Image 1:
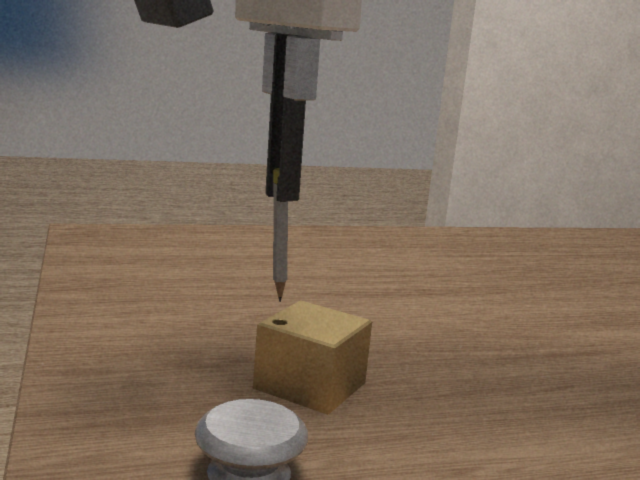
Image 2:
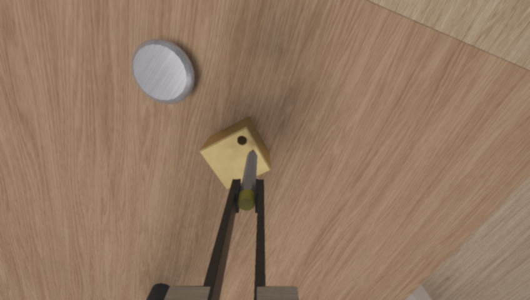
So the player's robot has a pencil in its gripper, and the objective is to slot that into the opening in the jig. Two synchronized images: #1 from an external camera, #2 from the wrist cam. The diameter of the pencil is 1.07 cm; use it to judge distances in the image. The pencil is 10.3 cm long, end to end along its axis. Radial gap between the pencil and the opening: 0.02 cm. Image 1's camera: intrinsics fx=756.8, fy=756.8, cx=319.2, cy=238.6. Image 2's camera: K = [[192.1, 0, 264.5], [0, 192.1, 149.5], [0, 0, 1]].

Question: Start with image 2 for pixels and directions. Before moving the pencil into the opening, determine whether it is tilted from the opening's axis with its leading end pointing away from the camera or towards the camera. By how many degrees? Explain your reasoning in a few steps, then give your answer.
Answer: If it were straight, the pencil would be seen about 24° from end-on
It's seen about 19° from end-on
Its rear end leans 24 - 19 = 5° towards the camera, so its leading end points away from the camera
So: 5 deg away

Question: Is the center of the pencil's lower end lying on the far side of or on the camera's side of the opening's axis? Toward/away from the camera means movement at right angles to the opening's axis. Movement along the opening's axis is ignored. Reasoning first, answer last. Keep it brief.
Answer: Image 2: leading end at x=253, y=149, opening at x=242, y=140
Image 1: leading end at x=280, y=301, opening at x=279, y=321
Let g be the gap along the axis, d the offset away from image 2's camera, and s the offset to the right in image 2
s ≈ 14.1 mm
In image 2 it looks 6.6 mm out along the axis: 0.37 g + 0.93 d - 0.08 s = 6.6
In image 1 it looks 15.1 mm out along the axis: 0.92 g + 0.14 d + 0.36 s = 15.1
Solving: g = 10.3 mm, d = 4.2 mm
So: Far side

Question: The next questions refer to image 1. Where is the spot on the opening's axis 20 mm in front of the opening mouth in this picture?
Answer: x=281, y=296

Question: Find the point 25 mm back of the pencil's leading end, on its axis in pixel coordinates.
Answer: x=280, y=270

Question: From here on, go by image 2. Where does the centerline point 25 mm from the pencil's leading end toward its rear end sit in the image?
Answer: x=252, y=158

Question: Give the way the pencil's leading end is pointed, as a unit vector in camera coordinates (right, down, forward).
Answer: [-0.02, -0.33, 0.94]

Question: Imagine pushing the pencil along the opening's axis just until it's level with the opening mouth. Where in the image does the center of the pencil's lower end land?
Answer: x=253, y=146

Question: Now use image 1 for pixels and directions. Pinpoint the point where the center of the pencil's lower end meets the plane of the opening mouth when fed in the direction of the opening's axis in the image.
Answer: x=279, y=314

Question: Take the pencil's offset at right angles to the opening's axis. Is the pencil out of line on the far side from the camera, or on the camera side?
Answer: On the far side from the camera, 14.7 mm.

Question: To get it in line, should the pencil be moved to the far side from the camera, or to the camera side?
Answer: To the camera side, 14.7 mm.
